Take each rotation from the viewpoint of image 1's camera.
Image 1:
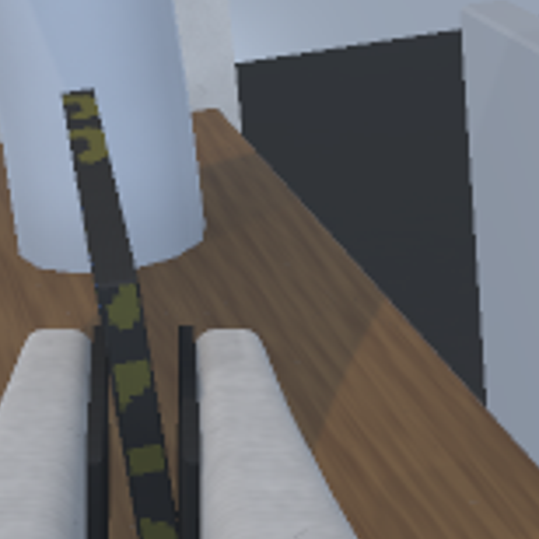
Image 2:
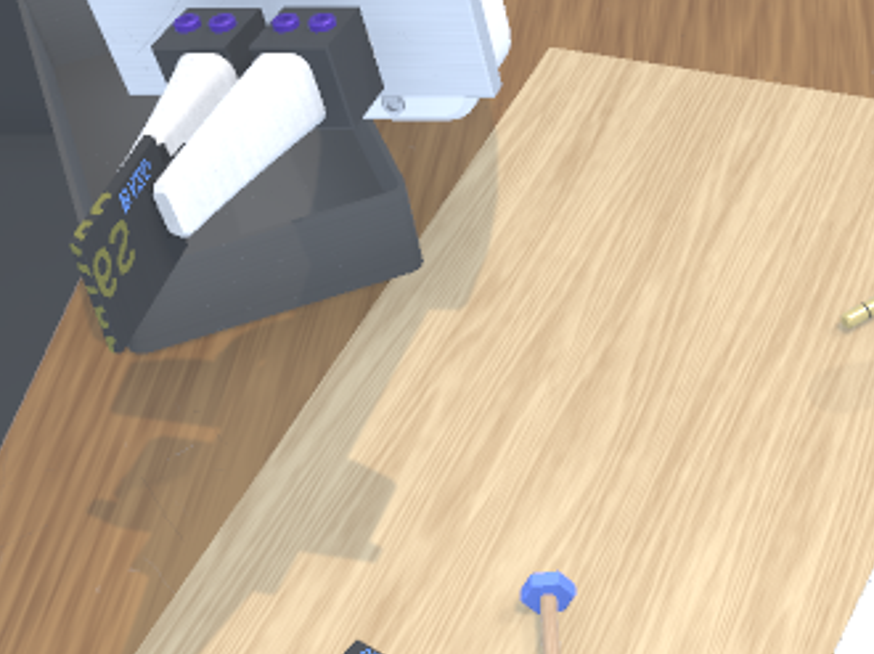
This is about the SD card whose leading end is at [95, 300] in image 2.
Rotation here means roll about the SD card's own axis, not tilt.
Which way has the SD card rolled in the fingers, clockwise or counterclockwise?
counterclockwise
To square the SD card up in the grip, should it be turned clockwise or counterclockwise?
clockwise
